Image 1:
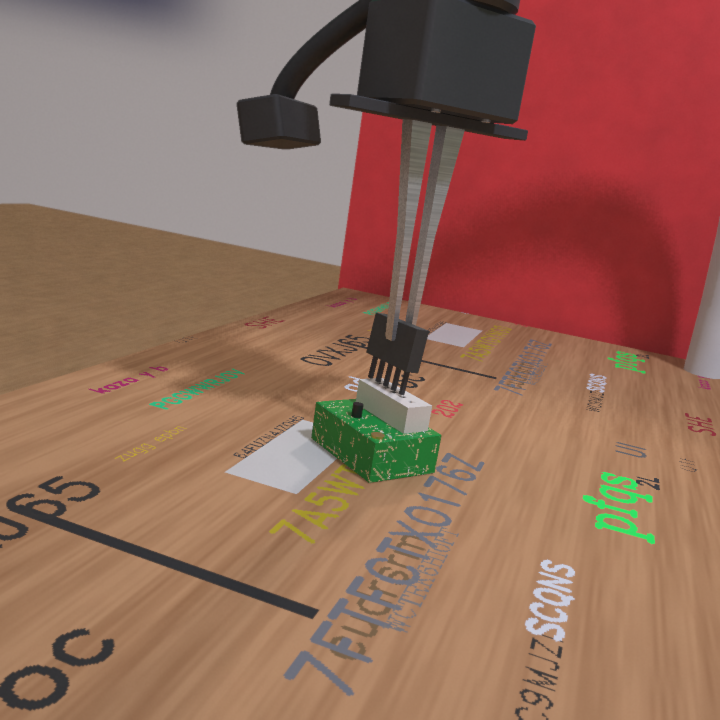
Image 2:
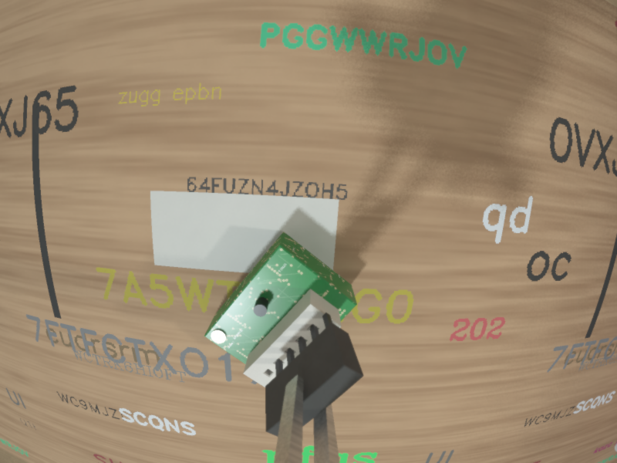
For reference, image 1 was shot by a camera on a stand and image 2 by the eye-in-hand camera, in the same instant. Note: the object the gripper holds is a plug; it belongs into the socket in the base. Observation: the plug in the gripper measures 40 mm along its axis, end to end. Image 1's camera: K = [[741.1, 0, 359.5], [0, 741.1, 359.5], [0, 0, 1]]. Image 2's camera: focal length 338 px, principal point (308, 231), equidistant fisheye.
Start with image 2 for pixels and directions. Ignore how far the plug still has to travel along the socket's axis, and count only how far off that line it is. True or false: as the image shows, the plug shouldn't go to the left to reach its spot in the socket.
False
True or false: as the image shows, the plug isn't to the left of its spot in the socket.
True
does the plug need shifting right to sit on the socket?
no
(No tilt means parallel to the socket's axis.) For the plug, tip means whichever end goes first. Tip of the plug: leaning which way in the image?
Left
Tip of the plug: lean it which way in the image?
Right
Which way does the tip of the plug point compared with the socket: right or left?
Left
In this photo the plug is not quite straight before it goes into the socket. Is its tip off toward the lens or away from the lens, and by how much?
Toward the lens, 3°
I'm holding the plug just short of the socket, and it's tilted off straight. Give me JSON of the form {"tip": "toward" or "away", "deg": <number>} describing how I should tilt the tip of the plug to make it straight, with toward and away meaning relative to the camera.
{"tip": "away", "deg": 3}
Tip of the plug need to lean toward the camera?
No
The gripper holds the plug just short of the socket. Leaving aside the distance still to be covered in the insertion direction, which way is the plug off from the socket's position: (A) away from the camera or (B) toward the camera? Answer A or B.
B
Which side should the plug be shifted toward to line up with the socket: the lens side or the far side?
the far side
